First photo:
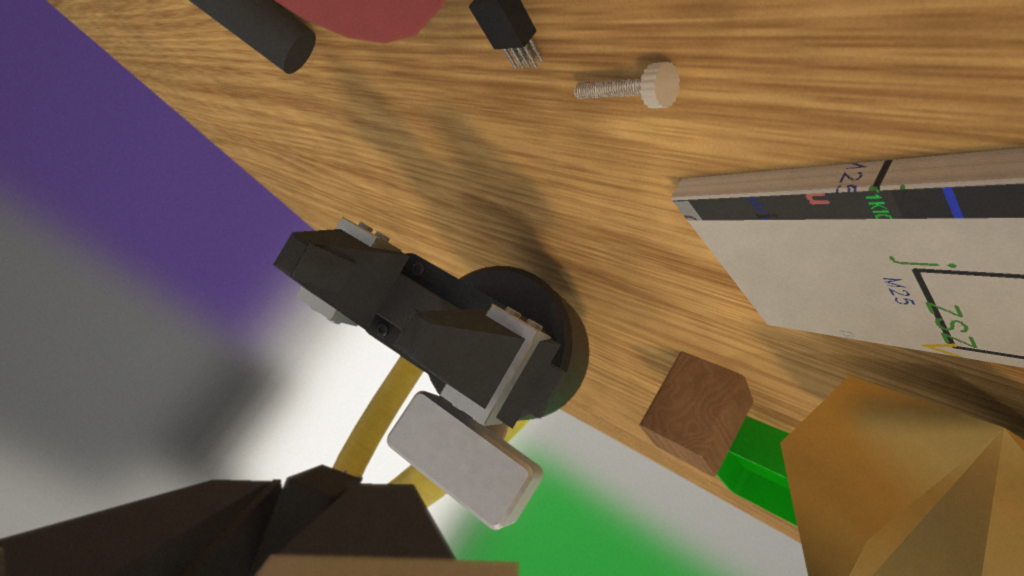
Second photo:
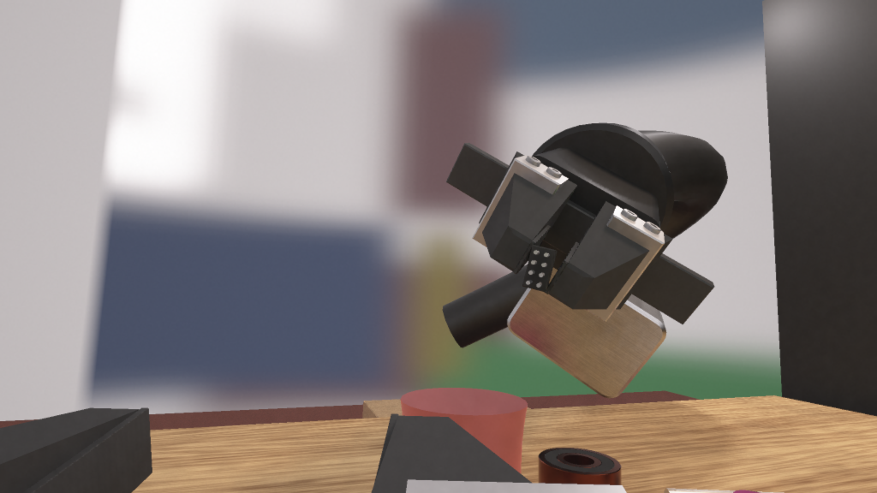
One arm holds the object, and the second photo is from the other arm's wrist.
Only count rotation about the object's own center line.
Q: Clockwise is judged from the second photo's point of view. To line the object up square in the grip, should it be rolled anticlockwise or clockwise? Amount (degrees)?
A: 18° clockwise
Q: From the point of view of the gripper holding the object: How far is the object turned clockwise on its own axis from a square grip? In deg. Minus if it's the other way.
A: 18
